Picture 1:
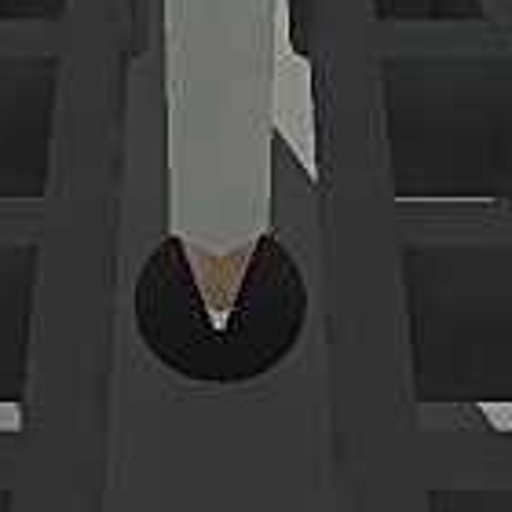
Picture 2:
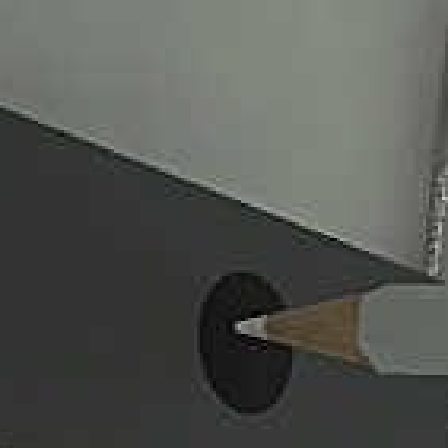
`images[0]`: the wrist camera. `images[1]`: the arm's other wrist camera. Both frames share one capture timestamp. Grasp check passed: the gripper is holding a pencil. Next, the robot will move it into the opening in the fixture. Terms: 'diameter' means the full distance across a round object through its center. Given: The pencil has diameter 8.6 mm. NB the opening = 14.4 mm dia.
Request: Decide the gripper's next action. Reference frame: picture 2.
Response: It's lined up and straight, so guide it straight in.
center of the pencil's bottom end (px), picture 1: (218, 325)
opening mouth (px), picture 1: (220, 300)
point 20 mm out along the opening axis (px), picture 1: (220, 167)
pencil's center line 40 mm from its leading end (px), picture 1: (219, 37)
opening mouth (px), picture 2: (247, 343)
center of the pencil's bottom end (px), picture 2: (237, 326)
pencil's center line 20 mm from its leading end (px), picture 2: (399, 329)
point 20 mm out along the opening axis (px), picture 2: (408, 346)
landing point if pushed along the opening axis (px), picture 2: (236, 326)
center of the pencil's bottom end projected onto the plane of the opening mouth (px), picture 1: (218, 326)
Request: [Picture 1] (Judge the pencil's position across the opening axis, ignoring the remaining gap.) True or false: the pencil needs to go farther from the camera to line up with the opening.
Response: True
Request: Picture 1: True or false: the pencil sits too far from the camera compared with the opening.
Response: False
